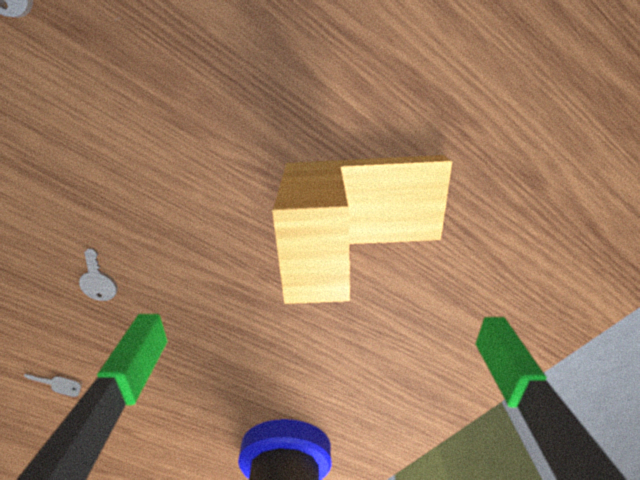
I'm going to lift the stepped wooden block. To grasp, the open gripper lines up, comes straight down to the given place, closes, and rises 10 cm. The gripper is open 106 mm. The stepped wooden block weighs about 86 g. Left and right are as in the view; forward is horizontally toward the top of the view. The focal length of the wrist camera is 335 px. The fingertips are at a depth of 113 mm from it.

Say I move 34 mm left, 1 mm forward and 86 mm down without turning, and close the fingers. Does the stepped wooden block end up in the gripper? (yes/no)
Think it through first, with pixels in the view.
Open fingertips: [165, 215] and [354, 218]
Their height above the table: 23 mm
Way in: clear.
The fingers overlap it by 44 mm from their tips.
Width at the pads: 30 mm
Once gripped, the pads press on it head-on.
Weight: about 86 g
Center of mass: [337, 217], 13 mm horizontally from the middle of where it's gripped
The pads can hold that.
Answer: yes

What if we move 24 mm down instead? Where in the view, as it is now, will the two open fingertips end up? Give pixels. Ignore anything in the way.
[188, 284] and [453, 287]

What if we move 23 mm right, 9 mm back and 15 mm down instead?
[244, 318] and [516, 320]

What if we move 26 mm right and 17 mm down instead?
[249, 296] and [527, 298]

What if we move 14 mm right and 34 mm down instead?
[229, 270] and [478, 273]

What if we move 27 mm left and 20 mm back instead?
[101, 368] and [391, 370]

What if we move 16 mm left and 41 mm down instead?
[165, 261] and [403, 263]

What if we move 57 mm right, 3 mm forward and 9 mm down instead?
[332, 302] and [627, 305]
